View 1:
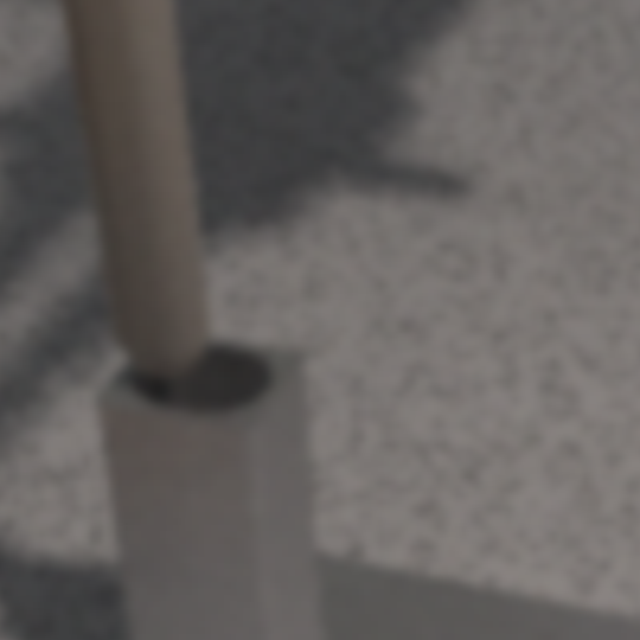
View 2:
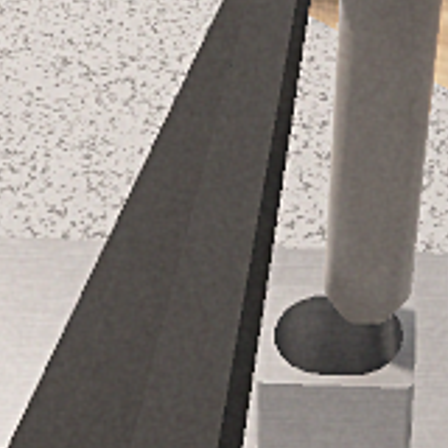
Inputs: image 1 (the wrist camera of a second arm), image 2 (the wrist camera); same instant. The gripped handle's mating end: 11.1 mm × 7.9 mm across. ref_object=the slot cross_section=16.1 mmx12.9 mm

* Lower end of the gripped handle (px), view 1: (166, 364)
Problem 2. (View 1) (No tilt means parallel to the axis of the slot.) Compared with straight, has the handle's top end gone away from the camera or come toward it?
Away
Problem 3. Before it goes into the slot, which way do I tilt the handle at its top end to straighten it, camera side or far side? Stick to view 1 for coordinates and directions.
Camera side
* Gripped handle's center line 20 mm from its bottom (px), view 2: (375, 186)
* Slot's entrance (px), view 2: (338, 333)
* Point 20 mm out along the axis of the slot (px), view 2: (341, 210)
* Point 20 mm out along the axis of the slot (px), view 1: (186, 221)
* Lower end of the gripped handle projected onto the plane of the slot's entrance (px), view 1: (168, 381)
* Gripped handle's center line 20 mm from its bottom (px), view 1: (144, 204)
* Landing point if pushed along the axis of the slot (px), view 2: (365, 322)
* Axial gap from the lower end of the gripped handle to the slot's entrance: 2.4 mm
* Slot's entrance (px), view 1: (201, 377)
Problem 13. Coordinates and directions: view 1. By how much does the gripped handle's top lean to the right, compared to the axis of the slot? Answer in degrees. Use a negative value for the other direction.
-1
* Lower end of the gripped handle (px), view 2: (365, 309)
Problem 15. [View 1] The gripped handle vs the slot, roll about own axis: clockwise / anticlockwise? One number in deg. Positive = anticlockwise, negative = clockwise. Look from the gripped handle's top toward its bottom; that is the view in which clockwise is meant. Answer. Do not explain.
3
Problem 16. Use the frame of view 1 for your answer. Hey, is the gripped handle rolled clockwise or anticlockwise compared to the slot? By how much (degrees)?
3 degrees anticlockwise
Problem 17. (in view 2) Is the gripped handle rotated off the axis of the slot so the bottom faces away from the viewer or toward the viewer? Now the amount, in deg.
1 degree away
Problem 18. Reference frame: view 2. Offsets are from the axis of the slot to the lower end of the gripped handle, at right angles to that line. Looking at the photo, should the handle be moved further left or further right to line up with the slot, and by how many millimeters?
Further left, 3.3 mm
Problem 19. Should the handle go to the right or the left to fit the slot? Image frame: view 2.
It should go to the left.
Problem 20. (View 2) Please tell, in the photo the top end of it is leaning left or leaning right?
right
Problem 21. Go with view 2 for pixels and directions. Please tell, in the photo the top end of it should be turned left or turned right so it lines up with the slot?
left
